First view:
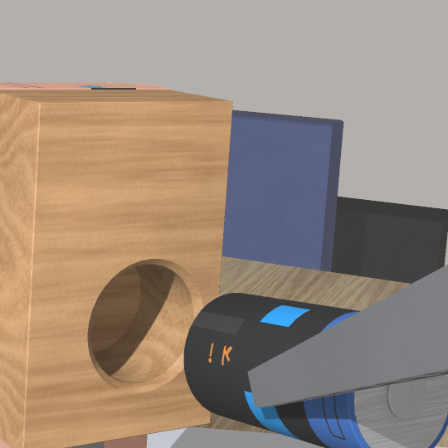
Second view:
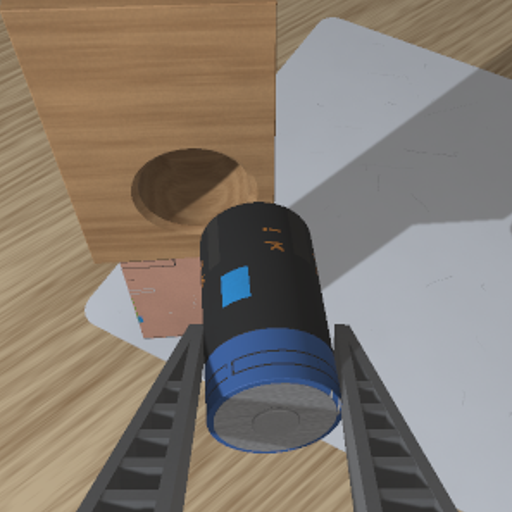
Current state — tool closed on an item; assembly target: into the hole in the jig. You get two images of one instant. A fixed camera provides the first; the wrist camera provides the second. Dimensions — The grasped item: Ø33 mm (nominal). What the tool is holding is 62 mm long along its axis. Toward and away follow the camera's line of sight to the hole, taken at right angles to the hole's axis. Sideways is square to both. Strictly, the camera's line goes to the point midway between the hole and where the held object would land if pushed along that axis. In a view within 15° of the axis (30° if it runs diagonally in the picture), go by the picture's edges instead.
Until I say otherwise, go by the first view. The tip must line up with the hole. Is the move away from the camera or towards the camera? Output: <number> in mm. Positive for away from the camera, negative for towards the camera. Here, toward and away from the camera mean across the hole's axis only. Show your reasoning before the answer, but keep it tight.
The first view: tip at (233, 354), hole at (147, 326)
The second view: tip at (255, 244), hole at (195, 194)
Let g be the gap along the axis, d the offset away from the first view's camera, and s the offset downward in the first view
s ≈ -3.5 mm
In the first view it looks 23.7 mm out along the axis: 0.61 g + 0.79 d + 0.01 s = 23.7
In the second view it looks 17.2 mm across the axis (right is positive): 0.92 d - 0.4 s = 17.2
Solving: g = 16.7 mm, d = 17.2 mm
=> -17.2
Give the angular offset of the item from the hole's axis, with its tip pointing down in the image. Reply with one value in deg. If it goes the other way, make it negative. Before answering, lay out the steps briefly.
Tip at (233, 354)
50 mm back along its center line: (368, 384)
If it were straight, that would be at (366, 419)
The difference has a component of 31.5 px up in the image
At about 4.35 px/mm, that's 31.5 / 4.35 = 7.2 mm
Its tail end leans asin(7.2 / 50) = 8° that way, so its tip points down in the image
=> 8
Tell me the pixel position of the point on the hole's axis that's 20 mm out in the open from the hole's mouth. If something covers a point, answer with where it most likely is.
(189, 347)
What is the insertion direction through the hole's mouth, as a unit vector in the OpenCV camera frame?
[-0.48, -0.15, 0.87]
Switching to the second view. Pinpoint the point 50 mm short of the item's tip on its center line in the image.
(271, 382)
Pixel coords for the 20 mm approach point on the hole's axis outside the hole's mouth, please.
(197, 247)
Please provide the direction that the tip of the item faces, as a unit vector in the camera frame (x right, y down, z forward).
[-0.12, -0.77, 0.63]
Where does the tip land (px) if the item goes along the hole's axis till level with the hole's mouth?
(251, 202)
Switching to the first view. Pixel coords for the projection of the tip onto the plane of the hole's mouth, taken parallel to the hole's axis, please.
(196, 336)
